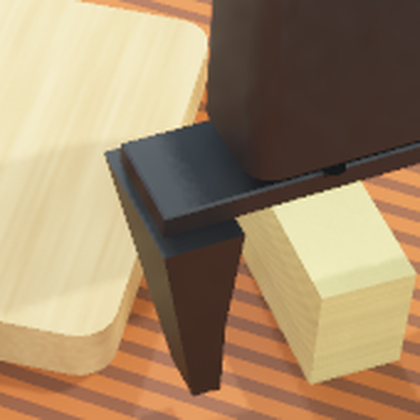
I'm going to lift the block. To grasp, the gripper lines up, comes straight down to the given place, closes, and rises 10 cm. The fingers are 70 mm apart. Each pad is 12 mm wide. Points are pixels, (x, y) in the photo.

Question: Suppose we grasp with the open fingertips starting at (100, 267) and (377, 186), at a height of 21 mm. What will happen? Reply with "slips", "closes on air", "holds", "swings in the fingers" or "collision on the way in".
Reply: holds
